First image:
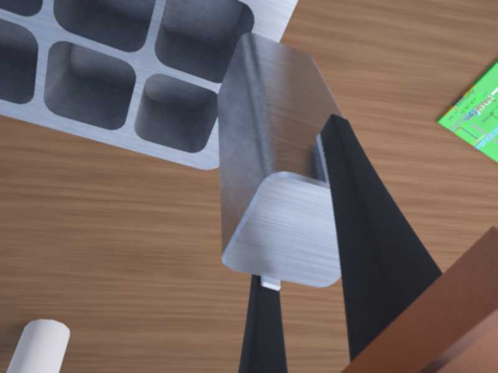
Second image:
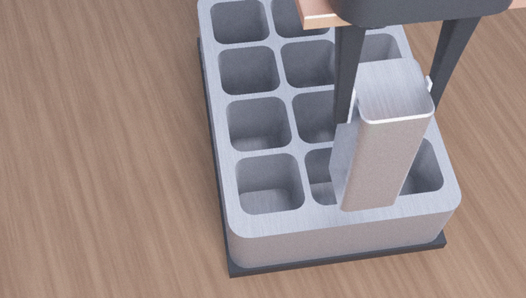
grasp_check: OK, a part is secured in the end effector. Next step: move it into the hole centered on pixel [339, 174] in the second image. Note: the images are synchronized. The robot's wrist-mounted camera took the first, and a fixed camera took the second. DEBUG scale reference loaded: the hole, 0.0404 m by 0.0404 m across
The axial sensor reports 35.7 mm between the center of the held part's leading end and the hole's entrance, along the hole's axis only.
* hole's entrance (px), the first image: [203, 35]
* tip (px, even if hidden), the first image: [265, 80]
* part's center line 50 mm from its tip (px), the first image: [281, 147]
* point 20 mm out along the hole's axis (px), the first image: [203, 50]
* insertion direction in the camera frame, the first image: [-0.09, -0.62, 0.78]
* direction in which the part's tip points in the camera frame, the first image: [-0.07, -0.63, 0.77]
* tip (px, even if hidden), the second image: [361, 183]
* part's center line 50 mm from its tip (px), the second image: [376, 135]
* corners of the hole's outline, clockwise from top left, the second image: [301, 150], [362, 143], [378, 198], [314, 207]
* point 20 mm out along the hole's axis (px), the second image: [343, 158]
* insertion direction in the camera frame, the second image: [-0.03, 0.51, 0.86]
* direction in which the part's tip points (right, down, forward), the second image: [-0.01, 0.51, 0.86]
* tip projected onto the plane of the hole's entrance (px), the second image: [352, 210]
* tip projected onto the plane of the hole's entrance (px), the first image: [256, 51]

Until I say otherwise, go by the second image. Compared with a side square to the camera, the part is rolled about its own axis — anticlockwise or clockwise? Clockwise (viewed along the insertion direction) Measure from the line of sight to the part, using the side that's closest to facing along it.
anticlockwise

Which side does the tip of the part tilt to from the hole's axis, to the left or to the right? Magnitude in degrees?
right, 1.2 degrees

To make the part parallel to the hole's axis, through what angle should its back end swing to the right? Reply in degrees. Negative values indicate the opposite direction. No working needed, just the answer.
1.2

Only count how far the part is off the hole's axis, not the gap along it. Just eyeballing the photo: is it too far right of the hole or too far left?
It's too far right.

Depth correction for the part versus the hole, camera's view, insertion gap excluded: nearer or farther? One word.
farther

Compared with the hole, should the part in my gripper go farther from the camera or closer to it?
It should go farther from the camera.

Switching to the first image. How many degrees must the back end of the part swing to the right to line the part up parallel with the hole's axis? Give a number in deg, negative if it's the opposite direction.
0.9

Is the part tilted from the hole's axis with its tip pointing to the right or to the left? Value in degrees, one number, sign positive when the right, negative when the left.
0.9
